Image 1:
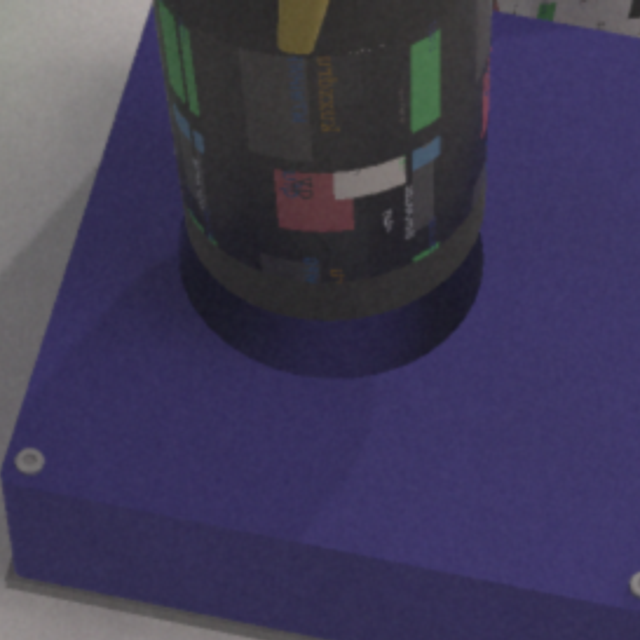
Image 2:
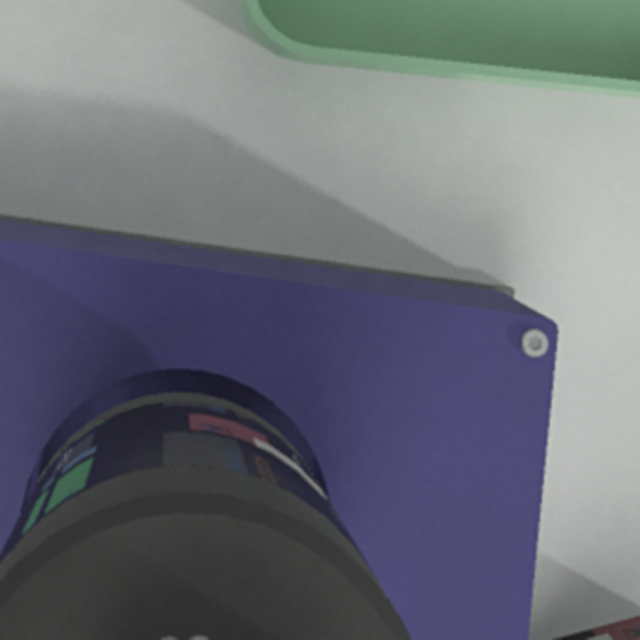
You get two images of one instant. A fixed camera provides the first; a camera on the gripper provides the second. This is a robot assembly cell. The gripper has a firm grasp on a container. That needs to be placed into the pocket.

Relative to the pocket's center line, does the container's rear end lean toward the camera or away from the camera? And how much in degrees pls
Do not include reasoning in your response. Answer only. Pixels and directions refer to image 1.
1 deg away
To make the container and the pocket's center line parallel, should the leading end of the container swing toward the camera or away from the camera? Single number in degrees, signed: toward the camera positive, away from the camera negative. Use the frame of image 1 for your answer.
-1
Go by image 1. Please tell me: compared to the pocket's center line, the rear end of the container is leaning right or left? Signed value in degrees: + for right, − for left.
-6
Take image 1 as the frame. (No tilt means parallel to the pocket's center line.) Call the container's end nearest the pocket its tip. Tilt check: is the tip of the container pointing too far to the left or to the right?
right
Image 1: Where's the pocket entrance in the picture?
[330, 251]
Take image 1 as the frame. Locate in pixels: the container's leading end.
[334, 206]
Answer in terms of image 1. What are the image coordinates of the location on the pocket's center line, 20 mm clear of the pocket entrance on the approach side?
[335, 191]
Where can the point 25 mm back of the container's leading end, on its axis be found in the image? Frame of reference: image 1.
[329, 123]
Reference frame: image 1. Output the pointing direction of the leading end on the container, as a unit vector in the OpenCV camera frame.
[0.07, 0.48, 0.88]
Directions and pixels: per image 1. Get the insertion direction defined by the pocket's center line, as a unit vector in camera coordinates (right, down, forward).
[-0.03, 0.45, 0.89]
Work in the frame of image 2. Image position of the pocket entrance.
[176, 530]
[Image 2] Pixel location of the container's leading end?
[175, 558]
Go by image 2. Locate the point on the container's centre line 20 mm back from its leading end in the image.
[177, 589]
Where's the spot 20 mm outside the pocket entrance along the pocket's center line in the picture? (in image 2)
[175, 568]
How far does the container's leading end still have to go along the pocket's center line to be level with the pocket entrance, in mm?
15 mm
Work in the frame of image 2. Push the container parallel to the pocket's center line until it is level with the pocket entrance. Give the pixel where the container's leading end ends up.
[176, 531]
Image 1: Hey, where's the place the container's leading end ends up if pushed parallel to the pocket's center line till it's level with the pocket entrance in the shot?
[330, 251]
